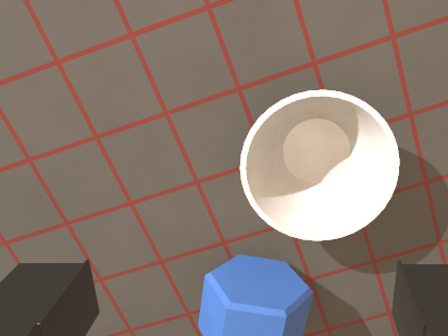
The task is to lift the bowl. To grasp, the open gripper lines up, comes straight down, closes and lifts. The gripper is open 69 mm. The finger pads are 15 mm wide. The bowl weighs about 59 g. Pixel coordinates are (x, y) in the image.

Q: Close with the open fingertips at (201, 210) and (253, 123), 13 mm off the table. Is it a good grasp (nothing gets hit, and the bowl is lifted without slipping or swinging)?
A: No.
